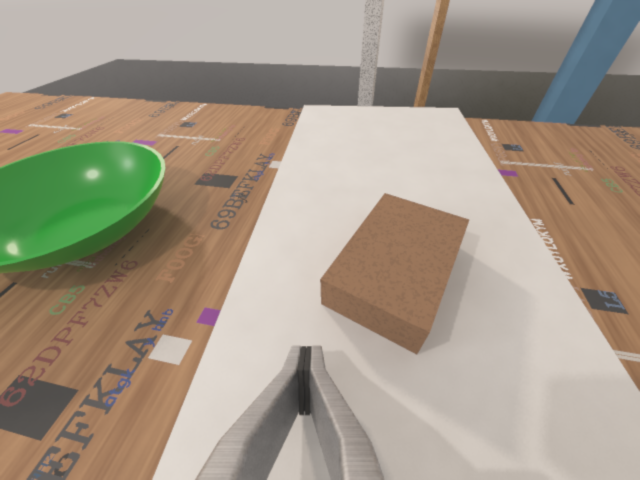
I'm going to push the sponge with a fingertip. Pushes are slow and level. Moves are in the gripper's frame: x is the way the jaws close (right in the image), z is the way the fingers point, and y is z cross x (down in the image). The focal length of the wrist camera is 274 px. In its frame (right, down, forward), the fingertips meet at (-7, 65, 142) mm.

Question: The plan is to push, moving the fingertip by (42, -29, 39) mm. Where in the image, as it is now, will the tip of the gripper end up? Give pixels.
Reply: (375, 287)

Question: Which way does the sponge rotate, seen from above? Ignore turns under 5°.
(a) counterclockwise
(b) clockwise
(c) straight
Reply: c
